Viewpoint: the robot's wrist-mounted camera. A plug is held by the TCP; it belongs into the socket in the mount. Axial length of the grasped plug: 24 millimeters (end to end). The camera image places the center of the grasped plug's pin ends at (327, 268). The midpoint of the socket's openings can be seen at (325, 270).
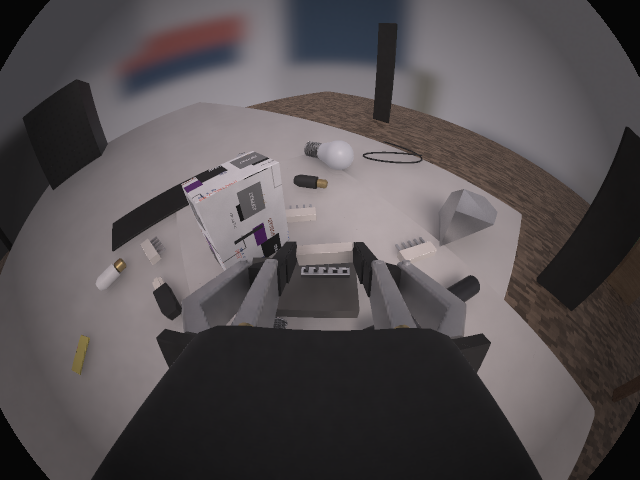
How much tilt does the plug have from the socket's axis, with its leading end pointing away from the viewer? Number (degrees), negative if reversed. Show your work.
Leading end at (327, 268)
20 mm back along its center line: (324, 251)
If it were straight, that would be at (327, 251)
The difference has a component of 0.1 px toward the viewer
At about 1.03 px/mm, that's 0.1 / 1.03 = 0.1 mm
Its back end leans asin(0.1 / 20) = 0° that way
Answer: 0
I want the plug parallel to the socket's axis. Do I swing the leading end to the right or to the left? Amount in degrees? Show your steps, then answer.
Leading end at (327, 268)
20 mm back along its center line: (324, 251)
If it were straight, that would be at (327, 251)
The difference has a component of 3.0 px to the left
At about 1.36 px/mm, that's 3.0 / 1.36 = 2.2 mm
Its back end leans asin(2.2 / 20) = 6° that way, so its leading end points to the right
Answer: Left, 6°
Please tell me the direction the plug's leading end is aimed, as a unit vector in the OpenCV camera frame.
[0.13, 0.69, 0.71]
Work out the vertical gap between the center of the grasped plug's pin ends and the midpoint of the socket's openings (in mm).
3.2 mm
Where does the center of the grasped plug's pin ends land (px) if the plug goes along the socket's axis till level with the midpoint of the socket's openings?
(327, 270)
